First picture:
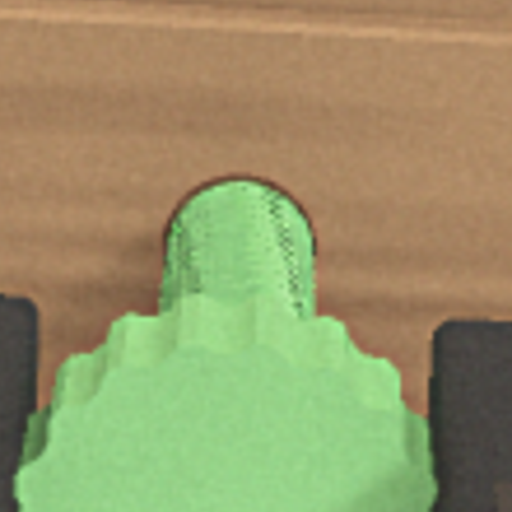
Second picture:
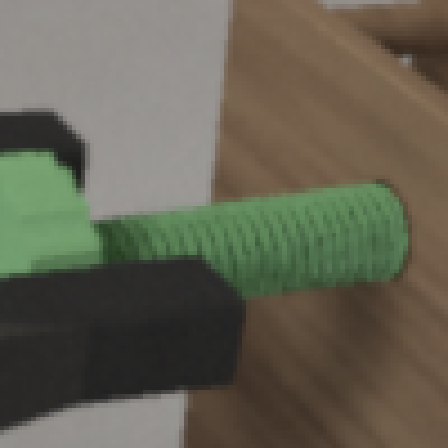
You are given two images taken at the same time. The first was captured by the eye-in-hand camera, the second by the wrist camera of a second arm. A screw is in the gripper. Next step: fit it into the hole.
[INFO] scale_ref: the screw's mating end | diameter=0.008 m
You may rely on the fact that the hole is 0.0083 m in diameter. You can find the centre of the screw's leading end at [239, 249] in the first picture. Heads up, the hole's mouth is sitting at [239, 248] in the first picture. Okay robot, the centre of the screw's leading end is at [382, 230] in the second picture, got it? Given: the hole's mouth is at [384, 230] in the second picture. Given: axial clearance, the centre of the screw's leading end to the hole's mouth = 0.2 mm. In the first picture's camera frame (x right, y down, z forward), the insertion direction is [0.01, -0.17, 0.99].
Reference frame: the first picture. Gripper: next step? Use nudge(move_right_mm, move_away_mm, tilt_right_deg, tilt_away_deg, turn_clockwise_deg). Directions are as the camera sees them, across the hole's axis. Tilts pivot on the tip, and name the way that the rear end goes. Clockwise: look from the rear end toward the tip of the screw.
nudge(0.0, 0.0, 0, 0, 0)
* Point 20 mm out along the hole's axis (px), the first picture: [230, 406]
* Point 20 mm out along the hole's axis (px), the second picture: [163, 260]
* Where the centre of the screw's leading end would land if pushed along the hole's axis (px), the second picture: [384, 230]
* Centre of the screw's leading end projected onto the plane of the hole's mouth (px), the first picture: [239, 247]
